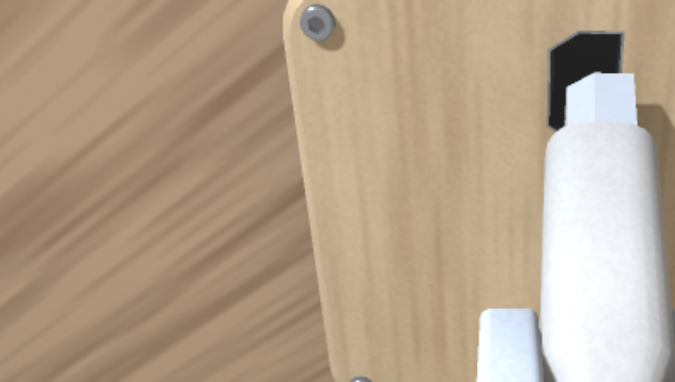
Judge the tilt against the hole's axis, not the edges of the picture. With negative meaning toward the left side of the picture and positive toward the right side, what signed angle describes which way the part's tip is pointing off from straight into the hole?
-2°
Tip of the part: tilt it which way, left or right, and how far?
2° to the right
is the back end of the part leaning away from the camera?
yes
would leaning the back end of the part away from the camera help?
no
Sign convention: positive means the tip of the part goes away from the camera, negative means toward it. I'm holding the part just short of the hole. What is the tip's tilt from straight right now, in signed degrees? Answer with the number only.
-10
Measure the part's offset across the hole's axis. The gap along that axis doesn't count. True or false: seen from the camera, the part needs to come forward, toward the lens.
True
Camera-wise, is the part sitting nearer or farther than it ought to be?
farther
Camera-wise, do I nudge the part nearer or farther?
nearer
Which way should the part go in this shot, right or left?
It should go left.
